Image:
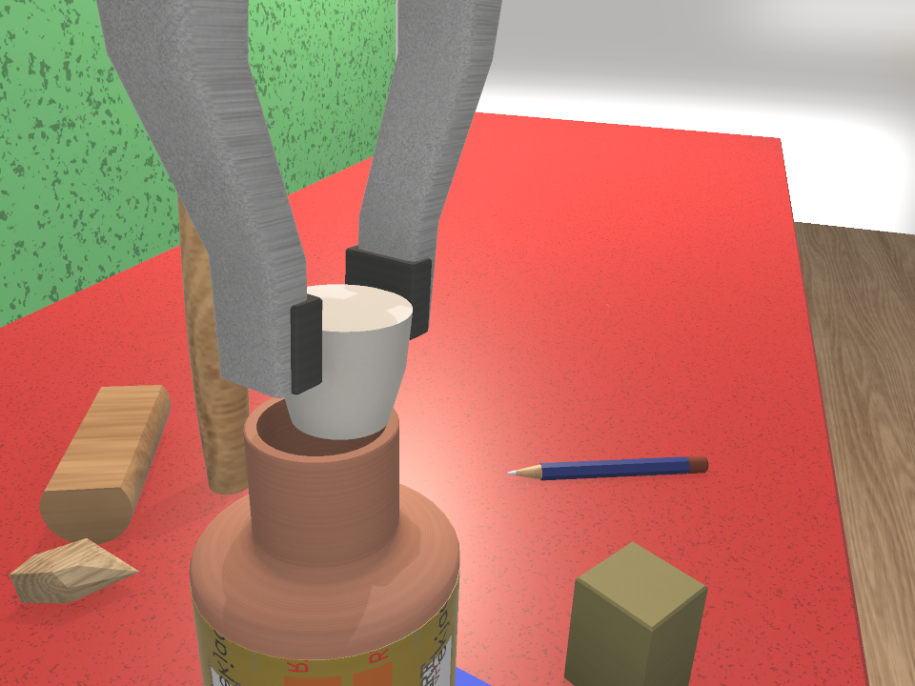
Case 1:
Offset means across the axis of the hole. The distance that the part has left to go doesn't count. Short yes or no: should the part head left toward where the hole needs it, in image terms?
Yes
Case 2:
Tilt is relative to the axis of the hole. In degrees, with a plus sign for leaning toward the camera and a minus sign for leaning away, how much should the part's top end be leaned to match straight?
+2°
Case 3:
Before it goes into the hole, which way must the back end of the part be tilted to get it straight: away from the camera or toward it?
The back end must be tilted 2° toward the camera.
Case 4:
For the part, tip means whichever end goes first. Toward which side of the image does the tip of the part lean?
Left
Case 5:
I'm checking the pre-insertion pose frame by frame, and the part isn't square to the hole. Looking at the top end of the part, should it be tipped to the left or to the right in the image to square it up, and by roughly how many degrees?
To the left, about 2°
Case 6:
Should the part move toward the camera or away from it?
away
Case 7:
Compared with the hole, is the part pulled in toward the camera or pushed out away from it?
Pulled in
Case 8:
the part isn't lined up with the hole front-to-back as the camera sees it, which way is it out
forward, toward the camera
